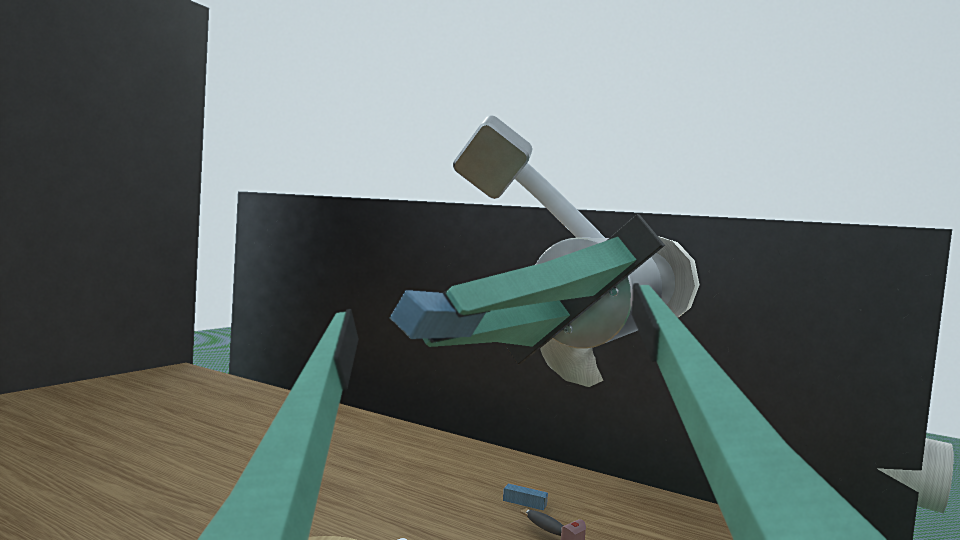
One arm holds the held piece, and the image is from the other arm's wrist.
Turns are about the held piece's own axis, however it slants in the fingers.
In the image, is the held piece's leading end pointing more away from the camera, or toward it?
toward

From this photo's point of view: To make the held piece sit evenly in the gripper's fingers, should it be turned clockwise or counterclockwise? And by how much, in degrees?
clockwise, 17°
